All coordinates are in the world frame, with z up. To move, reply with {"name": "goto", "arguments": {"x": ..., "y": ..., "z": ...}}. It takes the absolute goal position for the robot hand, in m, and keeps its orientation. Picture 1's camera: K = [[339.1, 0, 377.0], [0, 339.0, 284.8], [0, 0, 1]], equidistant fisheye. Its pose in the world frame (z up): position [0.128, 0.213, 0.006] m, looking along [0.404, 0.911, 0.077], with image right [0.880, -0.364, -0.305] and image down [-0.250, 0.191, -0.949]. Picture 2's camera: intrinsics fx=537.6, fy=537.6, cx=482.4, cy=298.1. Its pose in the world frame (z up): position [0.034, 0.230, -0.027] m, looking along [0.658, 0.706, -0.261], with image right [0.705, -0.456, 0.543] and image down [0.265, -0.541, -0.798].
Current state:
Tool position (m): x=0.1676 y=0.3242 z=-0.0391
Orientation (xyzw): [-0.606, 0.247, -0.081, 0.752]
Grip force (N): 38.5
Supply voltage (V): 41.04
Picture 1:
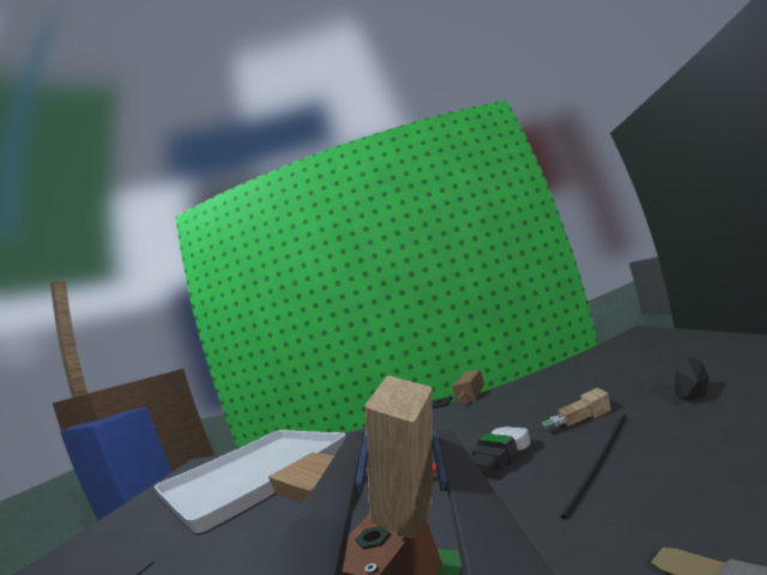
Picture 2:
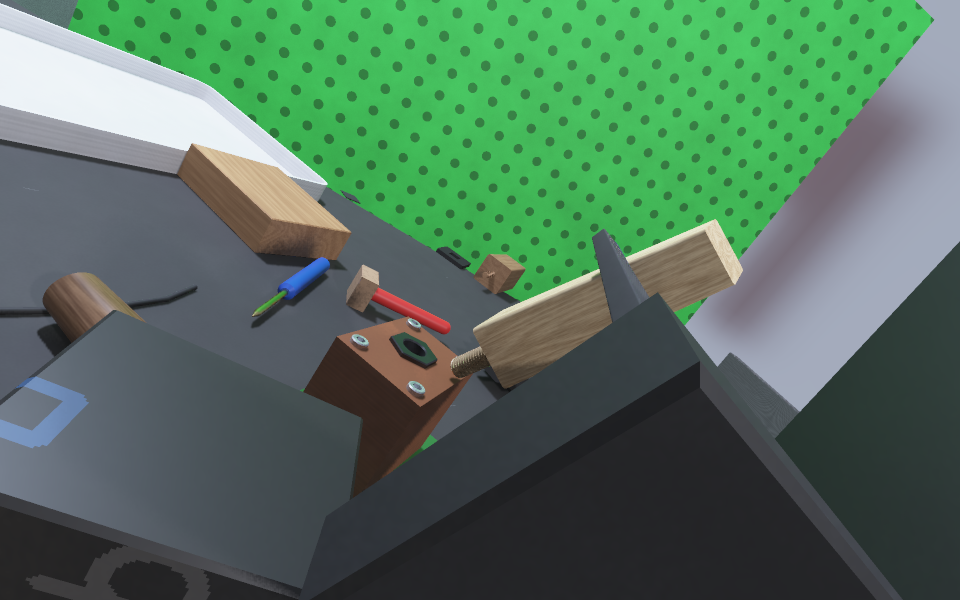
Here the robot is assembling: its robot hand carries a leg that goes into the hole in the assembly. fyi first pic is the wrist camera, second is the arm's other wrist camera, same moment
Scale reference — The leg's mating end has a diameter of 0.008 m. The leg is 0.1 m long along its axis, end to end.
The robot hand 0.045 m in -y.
{"name": "goto", "arguments": {"x": 0.1676, "y": 0.2792, "z": -0.0391}}

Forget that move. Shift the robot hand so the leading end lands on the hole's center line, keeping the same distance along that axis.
{"name": "goto", "arguments": {"x": 0.1542, "y": 0.3349, "z": -0.0391}}
